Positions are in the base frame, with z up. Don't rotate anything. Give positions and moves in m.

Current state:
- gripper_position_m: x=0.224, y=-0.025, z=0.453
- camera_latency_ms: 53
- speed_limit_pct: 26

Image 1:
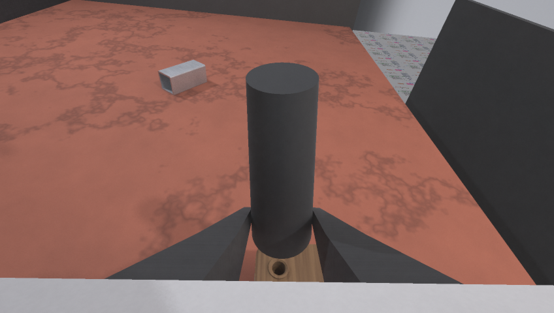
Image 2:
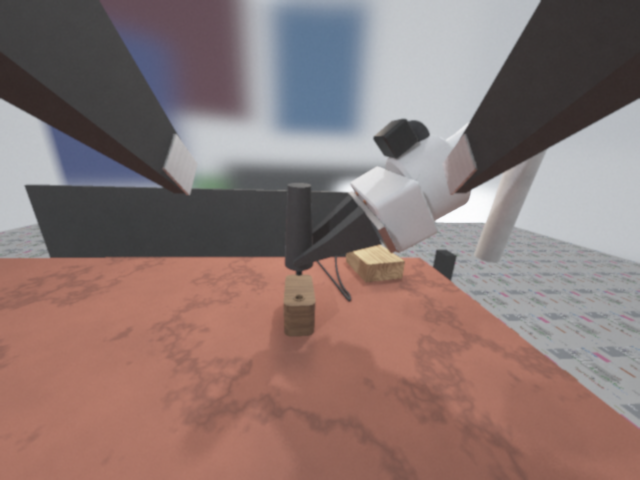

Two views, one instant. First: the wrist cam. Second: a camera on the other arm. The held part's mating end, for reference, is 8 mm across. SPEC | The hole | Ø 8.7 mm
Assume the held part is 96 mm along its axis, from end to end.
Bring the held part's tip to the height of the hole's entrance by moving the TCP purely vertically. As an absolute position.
x=0.224, y=-0.025, z=0.423
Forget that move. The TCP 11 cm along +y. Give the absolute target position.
x=0.224, y=0.085, z=0.453
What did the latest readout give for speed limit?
26%
